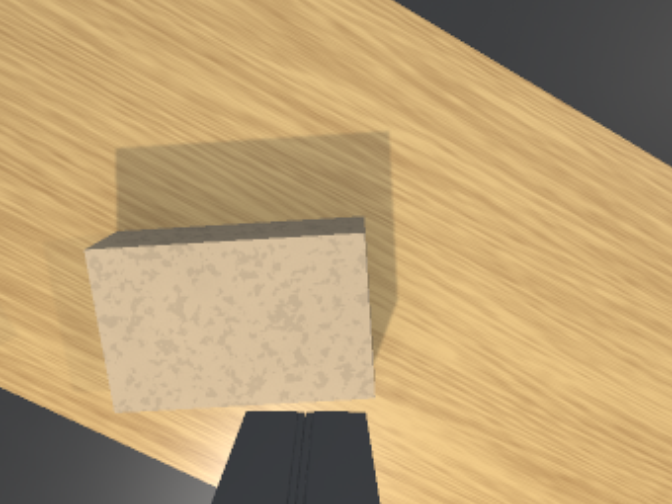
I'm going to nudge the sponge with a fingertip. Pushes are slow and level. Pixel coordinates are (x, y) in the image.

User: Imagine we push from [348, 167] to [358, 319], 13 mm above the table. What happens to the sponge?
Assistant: It slides, and turns clockwise by about 40° (seen from above).
